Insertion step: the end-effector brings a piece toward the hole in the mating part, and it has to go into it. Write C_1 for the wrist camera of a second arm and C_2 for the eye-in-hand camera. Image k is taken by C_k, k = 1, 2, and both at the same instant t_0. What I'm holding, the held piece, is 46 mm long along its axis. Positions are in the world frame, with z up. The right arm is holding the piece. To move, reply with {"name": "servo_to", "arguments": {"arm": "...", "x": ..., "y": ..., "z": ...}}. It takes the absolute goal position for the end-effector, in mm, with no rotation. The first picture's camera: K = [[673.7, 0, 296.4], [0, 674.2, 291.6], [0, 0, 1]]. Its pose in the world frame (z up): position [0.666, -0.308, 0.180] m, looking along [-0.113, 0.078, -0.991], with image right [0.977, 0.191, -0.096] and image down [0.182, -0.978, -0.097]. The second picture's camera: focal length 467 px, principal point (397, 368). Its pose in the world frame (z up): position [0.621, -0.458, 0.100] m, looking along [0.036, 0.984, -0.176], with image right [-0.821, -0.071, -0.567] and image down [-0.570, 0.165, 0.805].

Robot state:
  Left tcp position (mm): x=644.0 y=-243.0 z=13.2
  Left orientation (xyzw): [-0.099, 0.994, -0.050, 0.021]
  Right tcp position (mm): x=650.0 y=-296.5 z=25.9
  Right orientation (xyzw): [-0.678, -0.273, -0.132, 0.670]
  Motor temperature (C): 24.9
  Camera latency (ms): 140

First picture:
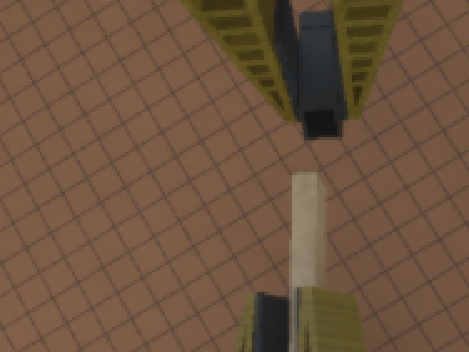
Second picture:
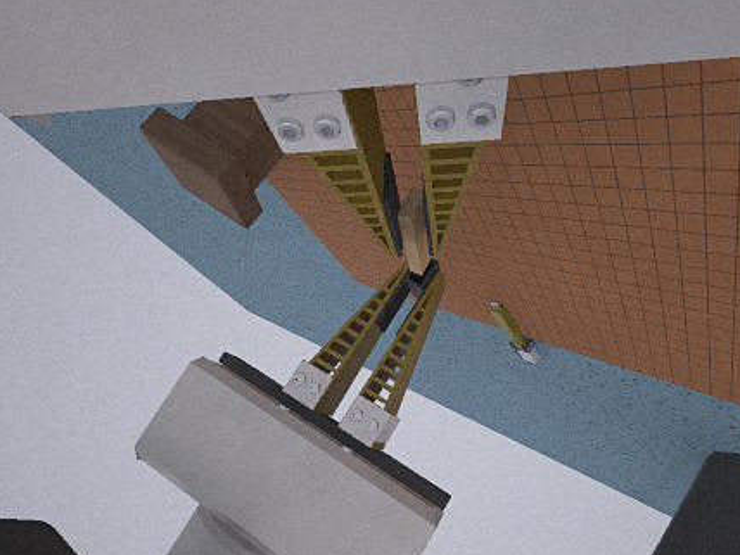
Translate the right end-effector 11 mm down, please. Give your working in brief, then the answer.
Now at x=650.0 y=-296.5 z=25.9
Move by x=0.0 y=0.0 z=-11.0
x: 650.0 + 0.0 = 650.0
y: -296.5 + 0.0 = -296.5
z: 25.9 - 11.0 = 14.9
=> {"name": "servo_to", "arguments": {"arm": "right", "x": 650.0, "y": -296.5, "z": 14.9}}
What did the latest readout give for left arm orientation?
[-0.099, 0.994, -0.050, 0.021]
